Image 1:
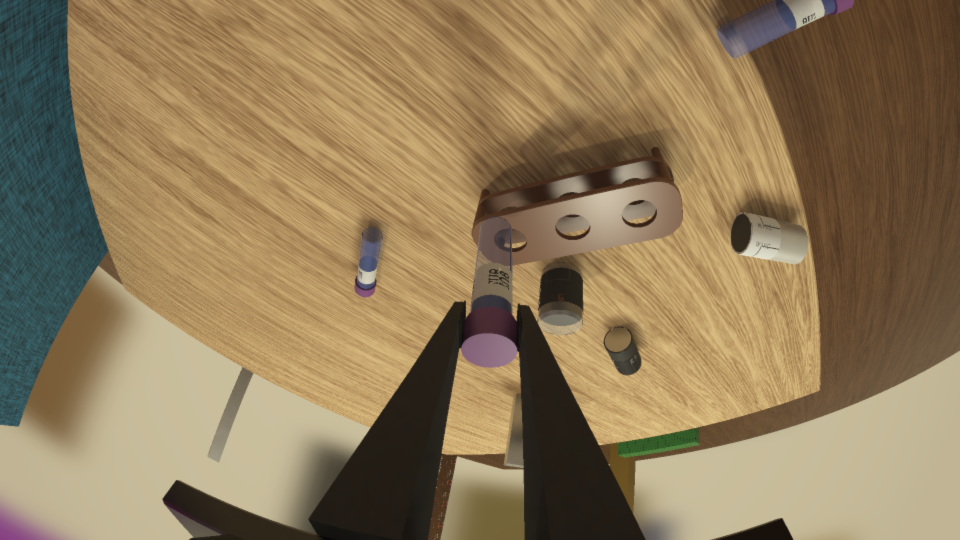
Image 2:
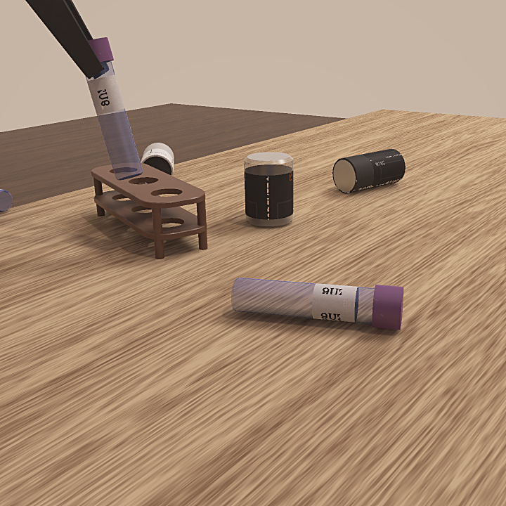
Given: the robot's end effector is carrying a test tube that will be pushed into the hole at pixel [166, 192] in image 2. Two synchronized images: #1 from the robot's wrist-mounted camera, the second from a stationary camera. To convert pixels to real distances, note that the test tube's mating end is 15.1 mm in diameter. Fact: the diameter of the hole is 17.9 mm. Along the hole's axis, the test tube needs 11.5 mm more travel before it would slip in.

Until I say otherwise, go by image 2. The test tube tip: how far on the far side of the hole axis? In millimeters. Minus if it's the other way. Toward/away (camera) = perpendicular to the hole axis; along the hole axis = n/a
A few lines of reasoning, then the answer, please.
Image 2: leading end at [130, 176], hole at [166, 192]
Image 1: leading end at [495, 229], hole at [510, 240]
Let g be the gap along the axis, d the offset away from image 2's camera, and s the offset to the right in image 2
s ≈ -19.2 mm
In image 2 it looks 9.7 mm out along the axis: 0.97 g + 0.25 d + 0.01 s = 9.7
In image 1 it looks -7.6 mm across the axis (right is positive): 0.99 d + 0.13 s = -7.6
Solving: g = 11.5 mm, d = -5.2 mm
Answer: -5.2
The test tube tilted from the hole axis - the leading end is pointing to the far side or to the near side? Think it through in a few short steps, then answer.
If it were straight, the test tube would be seen about 77° from end-on
It's seen about 84° from end-on
Its tail end leans 84 - 77 = 7° to the far side, so its leading end points to the near side
Answer: Near side
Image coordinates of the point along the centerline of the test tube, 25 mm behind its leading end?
[116, 131]
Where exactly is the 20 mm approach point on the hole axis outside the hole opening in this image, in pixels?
[164, 157]
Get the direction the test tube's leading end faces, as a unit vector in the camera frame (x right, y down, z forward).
[0.24, 0.94, 0.26]
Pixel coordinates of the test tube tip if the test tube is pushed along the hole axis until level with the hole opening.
[131, 197]
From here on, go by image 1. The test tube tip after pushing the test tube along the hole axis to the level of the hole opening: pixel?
[498, 213]
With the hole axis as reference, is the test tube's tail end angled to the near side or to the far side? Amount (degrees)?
12° to the near side
